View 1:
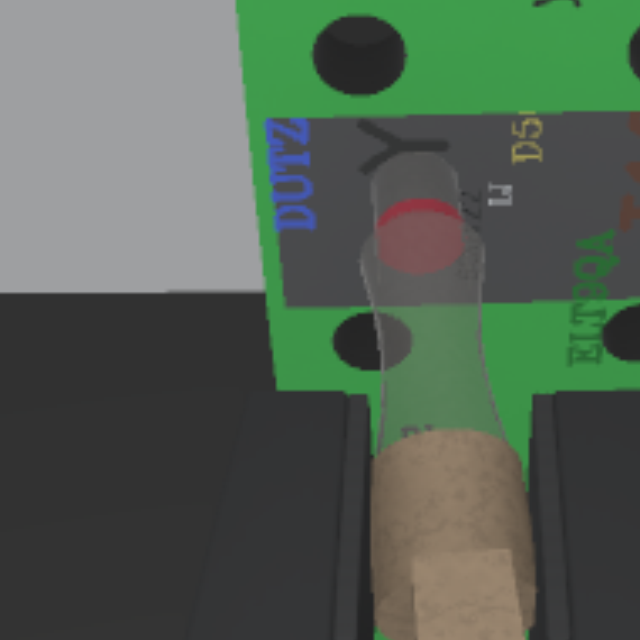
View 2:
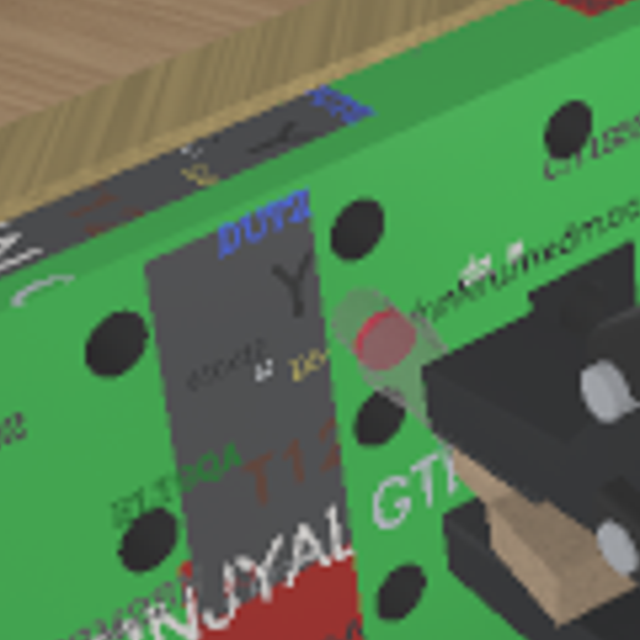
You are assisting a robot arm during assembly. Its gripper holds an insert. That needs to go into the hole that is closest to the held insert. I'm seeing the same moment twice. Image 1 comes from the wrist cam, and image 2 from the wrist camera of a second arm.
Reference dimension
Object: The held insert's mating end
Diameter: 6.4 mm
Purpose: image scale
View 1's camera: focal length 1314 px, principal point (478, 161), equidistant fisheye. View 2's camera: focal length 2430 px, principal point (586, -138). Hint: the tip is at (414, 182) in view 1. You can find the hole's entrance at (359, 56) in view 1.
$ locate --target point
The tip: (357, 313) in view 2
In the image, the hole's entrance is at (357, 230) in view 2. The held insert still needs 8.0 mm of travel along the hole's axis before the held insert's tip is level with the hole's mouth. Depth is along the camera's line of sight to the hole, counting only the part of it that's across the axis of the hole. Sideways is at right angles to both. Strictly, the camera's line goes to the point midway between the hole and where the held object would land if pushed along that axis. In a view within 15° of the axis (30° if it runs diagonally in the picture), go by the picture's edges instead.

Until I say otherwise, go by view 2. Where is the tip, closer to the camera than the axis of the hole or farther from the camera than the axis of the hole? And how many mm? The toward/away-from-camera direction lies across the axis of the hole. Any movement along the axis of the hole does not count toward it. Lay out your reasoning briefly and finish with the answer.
View 2: tip at (357, 313), hole at (357, 230)
View 1: tip at (414, 182), hole at (359, 56)
Let g be the gap along the axis, d the offset away from view 2's camera, and s the offset downward in view 2
s ≈ 7.4 mm
In view 2 it looks 4.6 mm out along the axis: 0.69 g + 0.72 d - 0.01 s = 4.6
In view 1 it looks 9.3 mm out along the axis: 0.51 g - 0.6 d + 0.62 s = 9.3
Solving: g = 7.9 mm, d = -1.1 mm
Final answer: Closer, 1.1 mm
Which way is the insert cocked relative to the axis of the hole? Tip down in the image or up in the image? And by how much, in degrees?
Up, 6°
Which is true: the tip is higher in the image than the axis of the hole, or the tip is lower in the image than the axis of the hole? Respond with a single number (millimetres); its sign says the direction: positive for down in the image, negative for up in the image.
7.4
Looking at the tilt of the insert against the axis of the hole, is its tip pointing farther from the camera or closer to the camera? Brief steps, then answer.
If it were straight, the insert would be seen about 45° from end-on
It's seen about 43° from end-on
Its back end leans 45 - 43 = 2° closer to the camera, so its tip points farther from the camera
Final answer: Farther
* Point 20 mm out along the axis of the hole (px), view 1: (354, 213)
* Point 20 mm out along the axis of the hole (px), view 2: (472, 301)
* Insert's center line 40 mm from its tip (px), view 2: (573, 516)
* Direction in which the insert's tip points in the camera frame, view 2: [-0.57, -0.33, 0.76]
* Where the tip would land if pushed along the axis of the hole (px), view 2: (313, 285)
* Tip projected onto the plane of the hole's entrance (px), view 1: (412, 123)
